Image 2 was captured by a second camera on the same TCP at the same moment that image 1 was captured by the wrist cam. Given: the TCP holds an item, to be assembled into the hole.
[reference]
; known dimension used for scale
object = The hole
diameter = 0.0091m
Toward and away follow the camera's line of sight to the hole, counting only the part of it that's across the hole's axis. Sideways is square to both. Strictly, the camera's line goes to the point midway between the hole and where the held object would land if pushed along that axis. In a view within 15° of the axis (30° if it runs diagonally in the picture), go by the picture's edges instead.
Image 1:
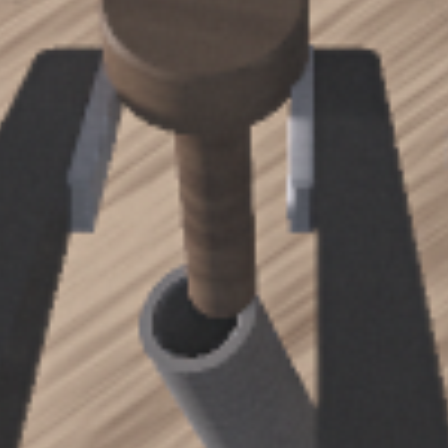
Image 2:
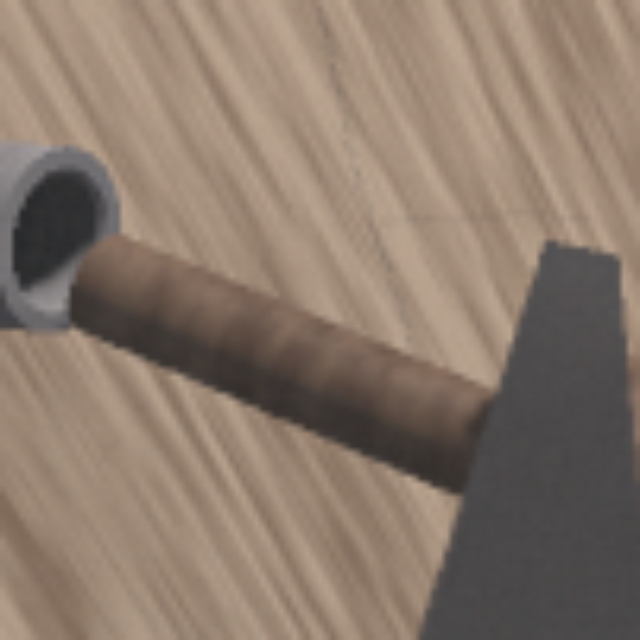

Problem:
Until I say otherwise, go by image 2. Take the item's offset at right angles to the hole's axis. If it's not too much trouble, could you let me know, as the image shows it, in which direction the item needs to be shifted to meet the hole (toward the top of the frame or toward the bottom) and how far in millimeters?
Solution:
Toward the top of the frame, 2.6 mm
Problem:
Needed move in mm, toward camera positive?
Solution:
2.6 mm
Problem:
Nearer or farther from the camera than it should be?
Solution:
farther
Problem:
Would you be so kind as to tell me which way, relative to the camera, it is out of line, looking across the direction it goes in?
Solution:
Away from the camera
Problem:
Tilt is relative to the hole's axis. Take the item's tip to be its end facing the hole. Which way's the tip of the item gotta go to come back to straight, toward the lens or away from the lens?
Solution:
Away
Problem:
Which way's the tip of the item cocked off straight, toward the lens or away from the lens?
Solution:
Toward
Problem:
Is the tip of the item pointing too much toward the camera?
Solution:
Yes
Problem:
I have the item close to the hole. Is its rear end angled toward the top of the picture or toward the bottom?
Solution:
Bottom
